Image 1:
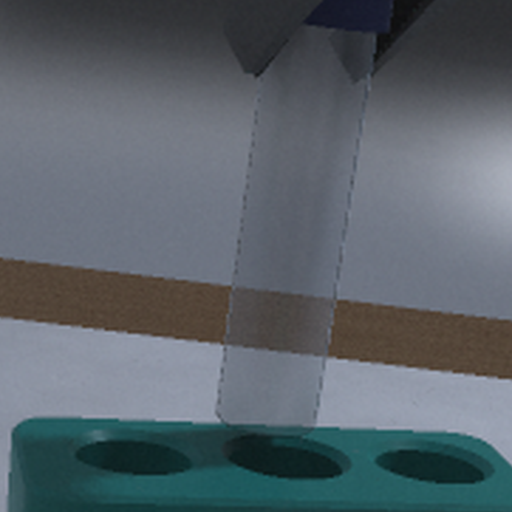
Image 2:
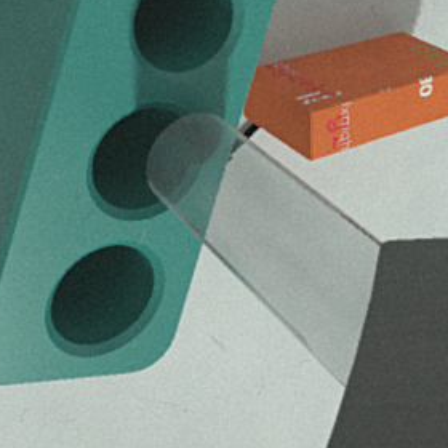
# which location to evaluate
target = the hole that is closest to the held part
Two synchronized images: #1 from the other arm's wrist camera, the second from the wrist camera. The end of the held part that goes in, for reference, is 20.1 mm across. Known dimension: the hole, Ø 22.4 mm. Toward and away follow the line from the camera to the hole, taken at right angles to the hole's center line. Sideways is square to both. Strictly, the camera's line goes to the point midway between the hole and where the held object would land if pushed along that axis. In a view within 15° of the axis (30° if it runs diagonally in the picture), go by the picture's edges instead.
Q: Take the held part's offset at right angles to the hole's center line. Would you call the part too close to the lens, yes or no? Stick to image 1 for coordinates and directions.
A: No
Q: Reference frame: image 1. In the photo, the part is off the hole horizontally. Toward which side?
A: The left side
